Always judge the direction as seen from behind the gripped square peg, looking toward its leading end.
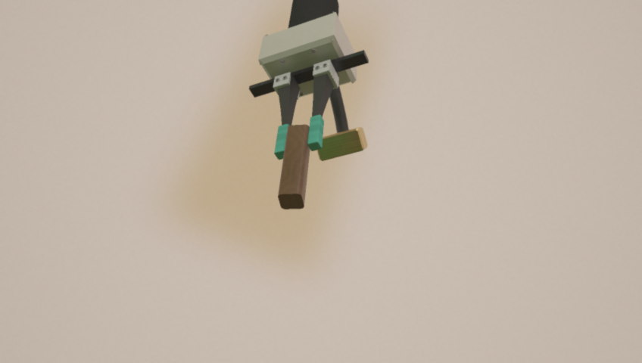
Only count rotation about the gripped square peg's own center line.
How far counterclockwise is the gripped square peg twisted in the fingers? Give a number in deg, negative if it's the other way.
+16
